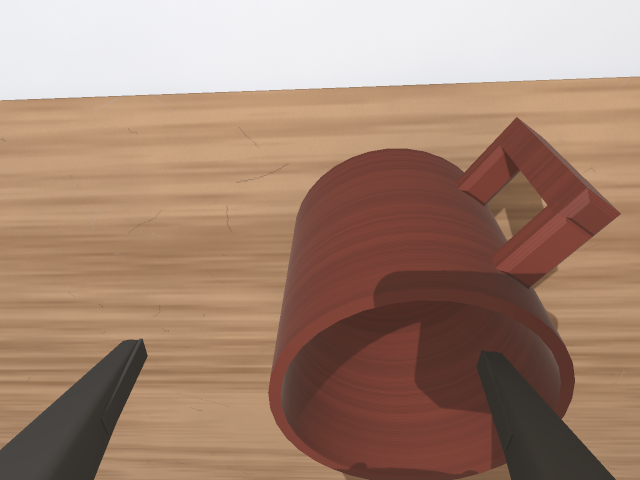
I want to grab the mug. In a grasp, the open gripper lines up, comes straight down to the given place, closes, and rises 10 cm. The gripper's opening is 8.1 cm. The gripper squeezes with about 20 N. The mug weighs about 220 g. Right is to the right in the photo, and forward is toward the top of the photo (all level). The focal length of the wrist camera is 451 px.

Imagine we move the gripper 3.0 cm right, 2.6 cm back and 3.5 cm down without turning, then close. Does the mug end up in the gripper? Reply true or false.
false

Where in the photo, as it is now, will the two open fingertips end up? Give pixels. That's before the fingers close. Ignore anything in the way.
(287, 325) and (529, 333)

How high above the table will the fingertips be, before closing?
5.3 cm

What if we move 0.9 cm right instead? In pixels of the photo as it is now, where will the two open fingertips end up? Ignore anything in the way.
(180, 348) and (515, 359)
